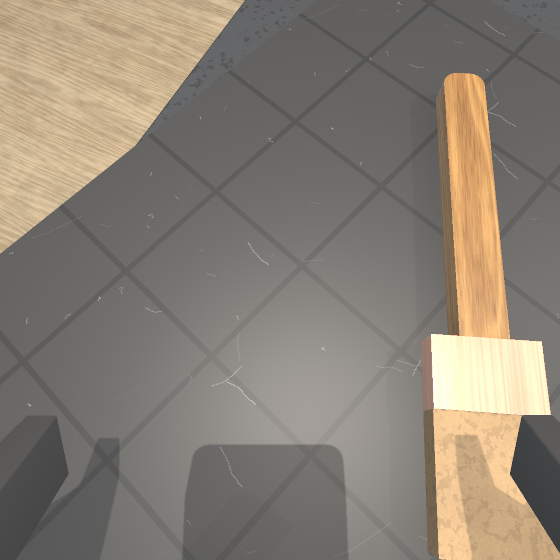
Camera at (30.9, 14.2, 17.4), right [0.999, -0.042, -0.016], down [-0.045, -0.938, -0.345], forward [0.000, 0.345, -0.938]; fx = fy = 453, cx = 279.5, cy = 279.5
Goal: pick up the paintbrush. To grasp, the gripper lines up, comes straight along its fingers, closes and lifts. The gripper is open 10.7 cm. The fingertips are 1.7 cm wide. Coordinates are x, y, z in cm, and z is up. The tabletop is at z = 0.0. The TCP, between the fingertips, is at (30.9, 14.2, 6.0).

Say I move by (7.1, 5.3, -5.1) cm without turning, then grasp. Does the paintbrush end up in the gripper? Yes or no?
Yes
